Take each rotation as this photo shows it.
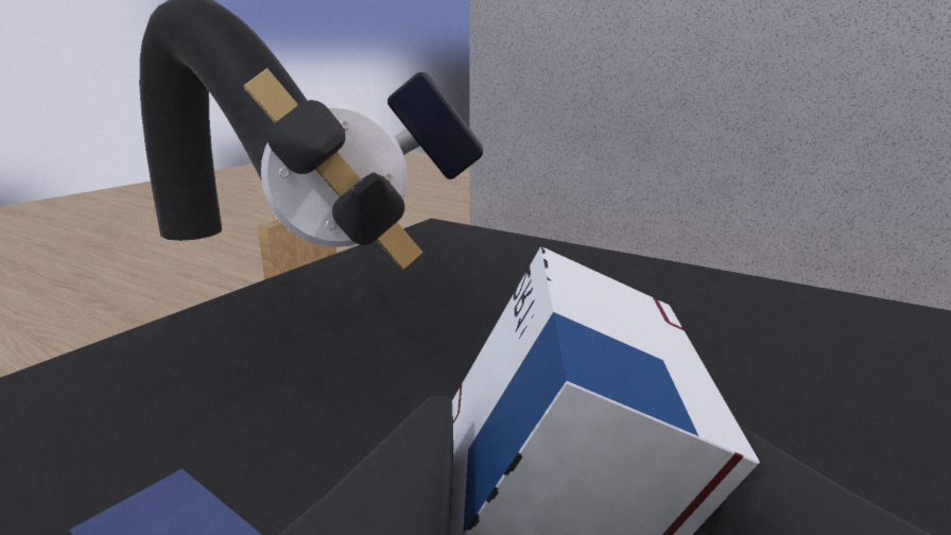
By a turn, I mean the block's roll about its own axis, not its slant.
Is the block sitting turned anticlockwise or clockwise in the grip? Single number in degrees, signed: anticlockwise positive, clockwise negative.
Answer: -25
